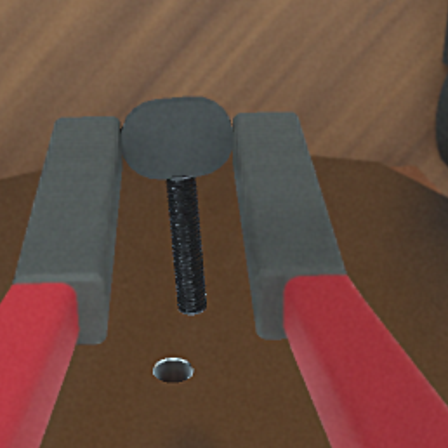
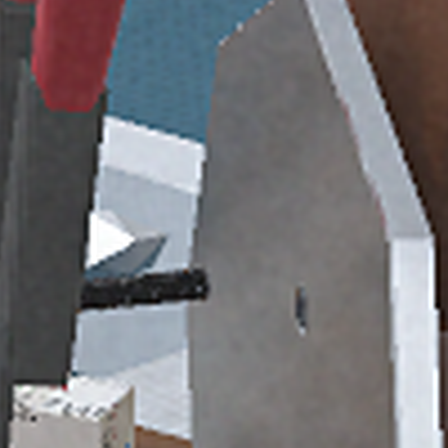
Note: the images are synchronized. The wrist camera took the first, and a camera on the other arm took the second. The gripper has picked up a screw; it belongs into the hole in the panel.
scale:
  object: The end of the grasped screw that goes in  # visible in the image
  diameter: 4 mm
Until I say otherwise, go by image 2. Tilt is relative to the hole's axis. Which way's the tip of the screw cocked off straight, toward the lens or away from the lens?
Away
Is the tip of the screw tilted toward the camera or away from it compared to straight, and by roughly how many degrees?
Away from the camera, 3.6°
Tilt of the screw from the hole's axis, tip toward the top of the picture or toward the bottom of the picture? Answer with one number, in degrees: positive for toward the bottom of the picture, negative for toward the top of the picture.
-3.8
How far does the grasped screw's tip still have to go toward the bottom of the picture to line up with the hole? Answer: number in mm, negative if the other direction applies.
3
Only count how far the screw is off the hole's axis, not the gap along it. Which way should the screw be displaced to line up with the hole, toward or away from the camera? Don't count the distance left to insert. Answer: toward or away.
toward
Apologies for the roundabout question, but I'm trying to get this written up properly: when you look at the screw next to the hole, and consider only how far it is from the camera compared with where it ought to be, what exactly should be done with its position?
Move it closer to the camera
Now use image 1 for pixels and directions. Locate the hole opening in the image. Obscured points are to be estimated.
(173, 370)
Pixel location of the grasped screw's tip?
(192, 307)
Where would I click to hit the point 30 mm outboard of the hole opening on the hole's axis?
(172, 168)
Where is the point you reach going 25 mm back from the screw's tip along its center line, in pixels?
(176, 128)
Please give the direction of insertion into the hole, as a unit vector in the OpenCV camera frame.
[0.00, 0.97, 0.24]
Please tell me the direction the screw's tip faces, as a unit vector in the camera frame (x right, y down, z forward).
[0.08, 0.97, 0.22]
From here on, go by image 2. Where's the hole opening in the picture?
(301, 309)
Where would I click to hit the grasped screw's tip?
(205, 283)
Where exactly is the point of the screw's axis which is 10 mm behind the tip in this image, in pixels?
(121, 292)
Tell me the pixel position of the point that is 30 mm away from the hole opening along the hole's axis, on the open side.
(46, 318)
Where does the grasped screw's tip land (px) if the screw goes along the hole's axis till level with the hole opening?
(298, 280)
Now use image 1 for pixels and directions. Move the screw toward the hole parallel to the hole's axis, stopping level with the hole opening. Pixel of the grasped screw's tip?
(192, 381)
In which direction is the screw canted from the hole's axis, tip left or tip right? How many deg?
right, 4.9°
